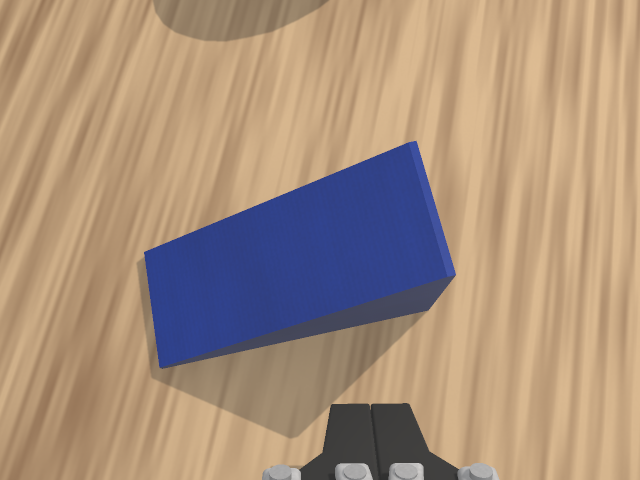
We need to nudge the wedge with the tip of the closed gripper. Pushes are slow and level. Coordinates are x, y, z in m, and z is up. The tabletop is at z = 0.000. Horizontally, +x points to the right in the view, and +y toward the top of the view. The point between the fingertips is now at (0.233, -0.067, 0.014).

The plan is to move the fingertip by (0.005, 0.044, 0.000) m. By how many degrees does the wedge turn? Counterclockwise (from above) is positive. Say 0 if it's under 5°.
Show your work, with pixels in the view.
The push goes from (370, 422) to (384, 253).
In the view, it goes mostly up.
The center of mass is at (321, 261).
The push's line passes right of the center of mass.
Pushing up, right of the center of mass, turns it counterclockwise.
Answer: 25
